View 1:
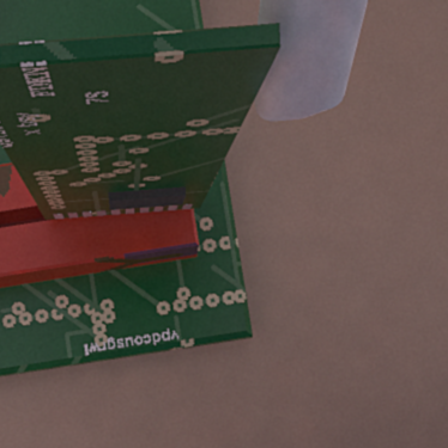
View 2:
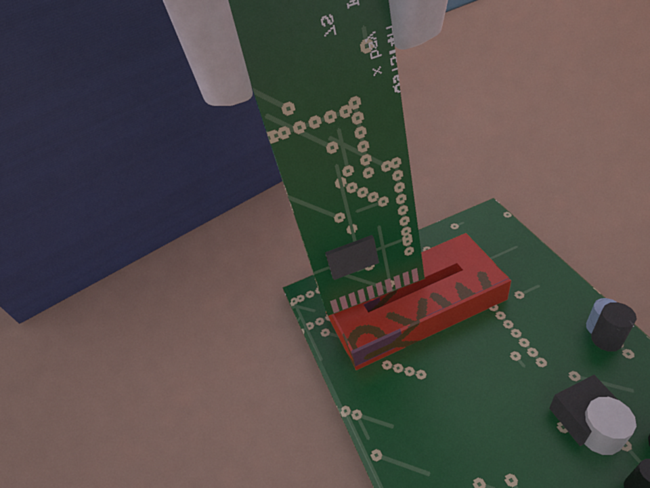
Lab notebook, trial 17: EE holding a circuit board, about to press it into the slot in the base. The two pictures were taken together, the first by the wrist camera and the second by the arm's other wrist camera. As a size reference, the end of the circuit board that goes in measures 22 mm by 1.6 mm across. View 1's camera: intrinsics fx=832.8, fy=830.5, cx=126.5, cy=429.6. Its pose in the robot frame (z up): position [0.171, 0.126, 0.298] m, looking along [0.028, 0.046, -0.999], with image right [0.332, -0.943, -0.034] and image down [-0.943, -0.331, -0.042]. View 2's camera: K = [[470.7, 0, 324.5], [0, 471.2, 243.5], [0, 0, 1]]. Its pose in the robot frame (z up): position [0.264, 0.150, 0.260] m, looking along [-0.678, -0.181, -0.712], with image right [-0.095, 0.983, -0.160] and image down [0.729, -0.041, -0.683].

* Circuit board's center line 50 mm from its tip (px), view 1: (119, 102)
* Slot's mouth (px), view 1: (64, 209)
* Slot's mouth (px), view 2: (413, 287)
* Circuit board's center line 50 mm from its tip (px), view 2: (321, 59)
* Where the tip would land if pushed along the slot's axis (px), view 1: (122, 210)
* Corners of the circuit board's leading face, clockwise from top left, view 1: (44, 208), (199, 197), (199, 208), (45, 219)
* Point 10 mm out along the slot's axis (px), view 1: (55, 186)
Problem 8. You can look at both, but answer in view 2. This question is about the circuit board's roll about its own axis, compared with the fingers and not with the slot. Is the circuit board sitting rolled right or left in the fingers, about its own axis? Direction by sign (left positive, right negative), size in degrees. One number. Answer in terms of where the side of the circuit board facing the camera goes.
0
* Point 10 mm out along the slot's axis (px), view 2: (412, 255)
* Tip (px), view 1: (122, 208)
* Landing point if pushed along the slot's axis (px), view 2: (375, 297)
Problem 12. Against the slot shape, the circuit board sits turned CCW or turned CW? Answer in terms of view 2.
CW
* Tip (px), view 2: (375, 295)
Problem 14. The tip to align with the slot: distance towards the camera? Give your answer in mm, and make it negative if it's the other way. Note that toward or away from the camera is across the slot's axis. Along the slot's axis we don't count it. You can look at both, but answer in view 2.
-2.1
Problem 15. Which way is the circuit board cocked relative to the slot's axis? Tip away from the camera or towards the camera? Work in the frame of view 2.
Towards
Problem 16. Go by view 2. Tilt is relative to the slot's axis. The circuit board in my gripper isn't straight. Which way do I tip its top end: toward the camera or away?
Toward the camera.
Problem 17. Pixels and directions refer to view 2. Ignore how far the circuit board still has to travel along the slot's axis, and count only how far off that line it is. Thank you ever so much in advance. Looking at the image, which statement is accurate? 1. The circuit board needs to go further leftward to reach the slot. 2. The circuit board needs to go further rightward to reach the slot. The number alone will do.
2
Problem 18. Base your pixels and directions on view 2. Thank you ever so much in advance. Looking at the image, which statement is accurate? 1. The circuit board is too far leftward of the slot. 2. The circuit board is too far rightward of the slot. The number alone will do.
1
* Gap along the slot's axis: 0.8 mm
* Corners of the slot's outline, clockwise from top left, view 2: (363, 304), (457, 262), (463, 270), (368, 312)
